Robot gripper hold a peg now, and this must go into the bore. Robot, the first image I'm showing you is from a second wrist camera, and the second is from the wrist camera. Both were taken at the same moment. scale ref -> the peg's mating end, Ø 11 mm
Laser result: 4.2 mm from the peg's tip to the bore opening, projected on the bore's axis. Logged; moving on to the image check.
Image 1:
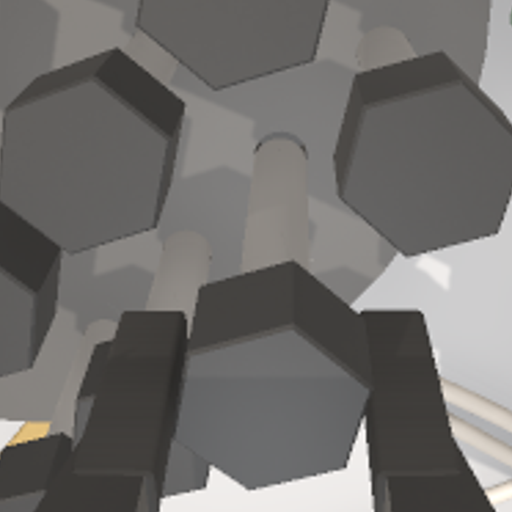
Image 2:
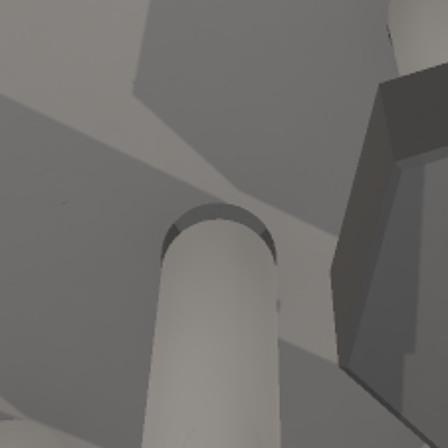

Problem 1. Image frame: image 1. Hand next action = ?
It's lined up and straight, so slide it straight in.
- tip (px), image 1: (280, 163)
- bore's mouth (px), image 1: (280, 156)
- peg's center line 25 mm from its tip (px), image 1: (277, 211)
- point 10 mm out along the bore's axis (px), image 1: (279, 173)
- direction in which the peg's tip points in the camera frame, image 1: [0.00, -0.54, 0.84]
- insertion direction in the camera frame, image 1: [0.00, -0.54, 0.84]
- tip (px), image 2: (218, 274)
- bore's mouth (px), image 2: (218, 259)
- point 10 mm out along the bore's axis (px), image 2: (217, 297)
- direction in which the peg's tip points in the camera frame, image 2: [0.00, -0.54, 0.84]
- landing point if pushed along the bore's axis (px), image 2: (219, 258)
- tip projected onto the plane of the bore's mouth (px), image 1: (280, 156)
